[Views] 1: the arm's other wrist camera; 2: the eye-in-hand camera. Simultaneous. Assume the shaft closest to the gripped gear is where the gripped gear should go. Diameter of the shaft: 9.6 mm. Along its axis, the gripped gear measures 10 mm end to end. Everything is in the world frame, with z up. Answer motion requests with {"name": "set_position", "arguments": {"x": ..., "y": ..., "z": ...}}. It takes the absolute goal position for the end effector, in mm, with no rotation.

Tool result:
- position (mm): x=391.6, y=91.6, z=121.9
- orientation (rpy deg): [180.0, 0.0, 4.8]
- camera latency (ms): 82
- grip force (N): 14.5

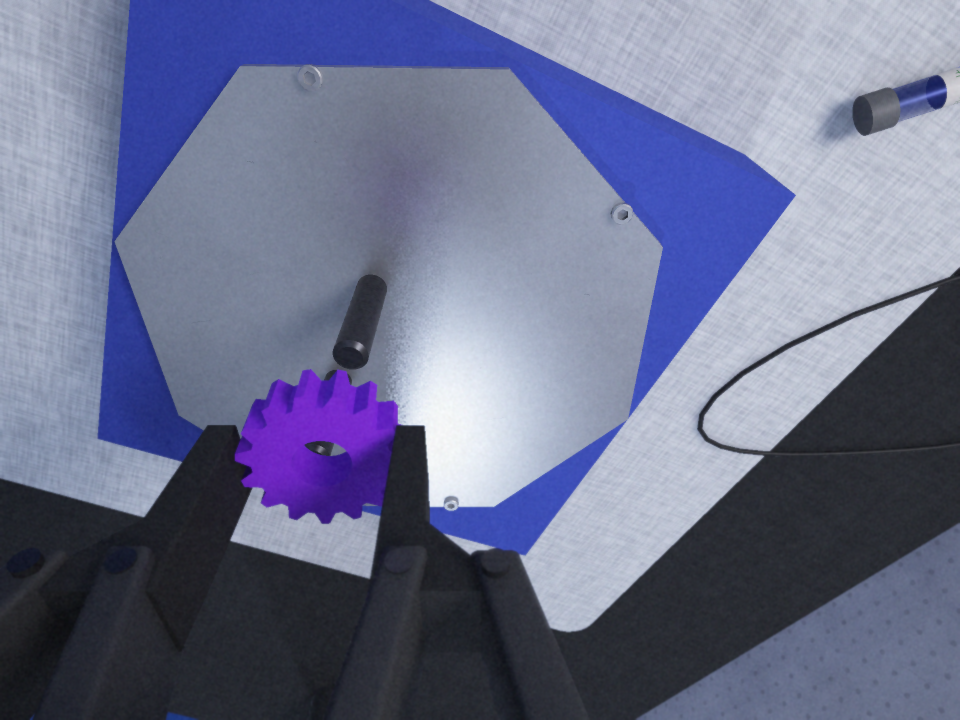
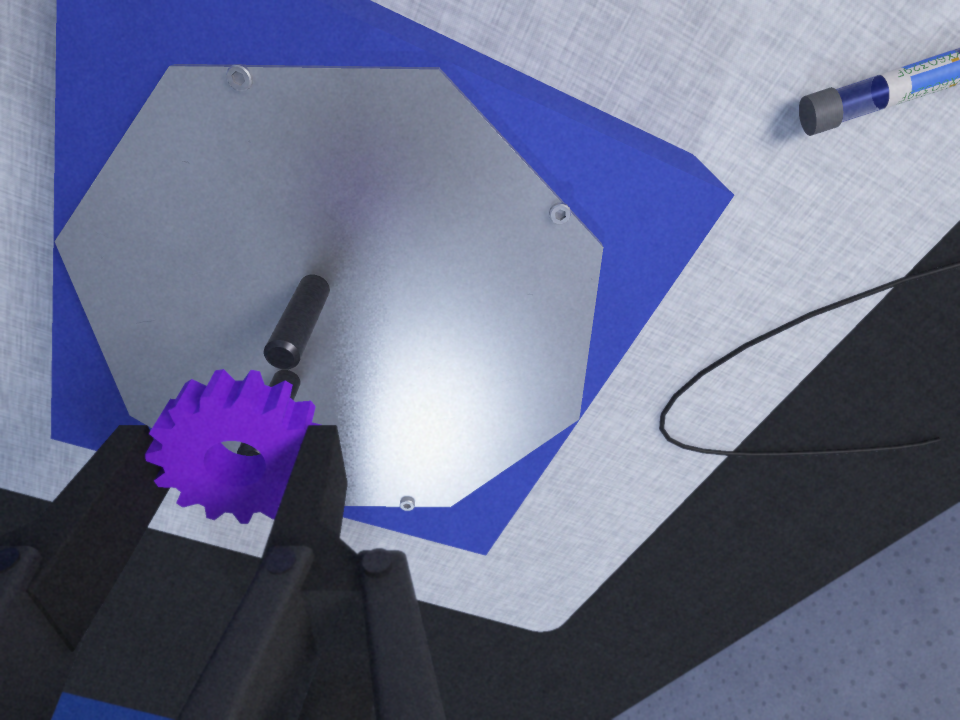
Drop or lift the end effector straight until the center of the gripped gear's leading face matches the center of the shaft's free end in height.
{"name": "set_position", "arguments": {"x": 391.6, "y": 91.6, "z": 92.8}}

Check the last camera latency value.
82 ms
